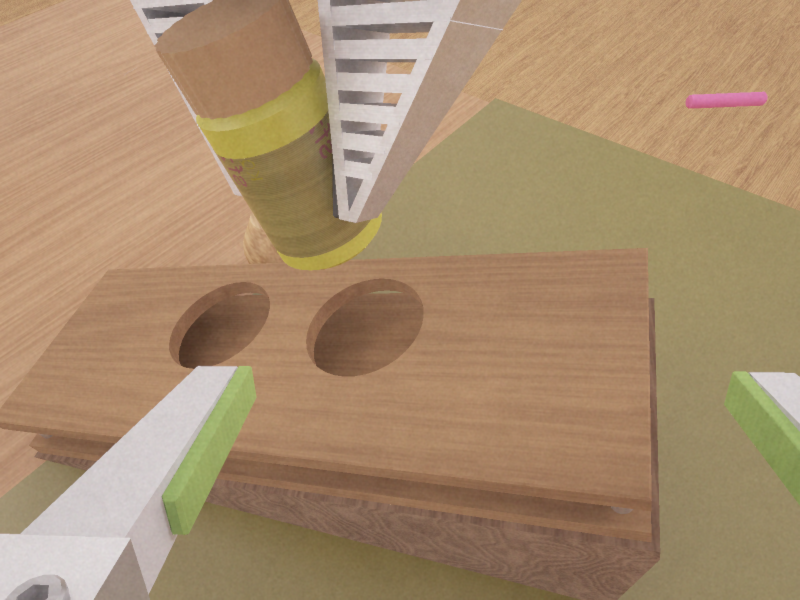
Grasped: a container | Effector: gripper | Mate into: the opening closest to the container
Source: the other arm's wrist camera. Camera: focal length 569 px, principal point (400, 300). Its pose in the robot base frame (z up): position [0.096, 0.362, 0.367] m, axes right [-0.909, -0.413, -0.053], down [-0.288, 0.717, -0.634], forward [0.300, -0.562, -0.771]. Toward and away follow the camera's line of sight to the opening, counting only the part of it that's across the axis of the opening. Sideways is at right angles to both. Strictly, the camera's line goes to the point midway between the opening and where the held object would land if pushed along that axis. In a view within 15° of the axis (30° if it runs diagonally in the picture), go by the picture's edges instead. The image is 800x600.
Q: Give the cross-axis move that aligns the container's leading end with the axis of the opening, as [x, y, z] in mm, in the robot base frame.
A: [1.6, 3.4, -0.6]
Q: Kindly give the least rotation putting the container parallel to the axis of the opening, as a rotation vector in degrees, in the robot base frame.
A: [0, 0, 0]
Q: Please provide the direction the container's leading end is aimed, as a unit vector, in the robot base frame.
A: [-0.25, -0.04, -0.97]
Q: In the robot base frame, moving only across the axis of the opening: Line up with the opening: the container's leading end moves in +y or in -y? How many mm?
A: +y, 3 mm
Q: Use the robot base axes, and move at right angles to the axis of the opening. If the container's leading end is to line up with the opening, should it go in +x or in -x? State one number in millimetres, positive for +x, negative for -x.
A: 2
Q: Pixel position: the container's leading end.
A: (332, 236)
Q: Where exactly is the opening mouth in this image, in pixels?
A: (363, 324)
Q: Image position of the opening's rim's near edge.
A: (385, 366)
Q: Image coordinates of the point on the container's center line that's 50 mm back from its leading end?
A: (222, 23)
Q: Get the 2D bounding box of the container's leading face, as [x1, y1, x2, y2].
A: [290, 206, 376, 269]
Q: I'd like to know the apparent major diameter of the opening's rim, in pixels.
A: 125 px
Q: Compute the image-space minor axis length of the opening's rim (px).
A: 87 px
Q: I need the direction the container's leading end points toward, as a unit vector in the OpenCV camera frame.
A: [0.30, 0.66, 0.69]
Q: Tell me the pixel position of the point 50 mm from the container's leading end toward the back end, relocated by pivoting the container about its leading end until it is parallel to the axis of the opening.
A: (221, 24)
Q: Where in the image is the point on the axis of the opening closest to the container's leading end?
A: (320, 246)
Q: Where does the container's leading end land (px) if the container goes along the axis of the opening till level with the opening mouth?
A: (374, 315)
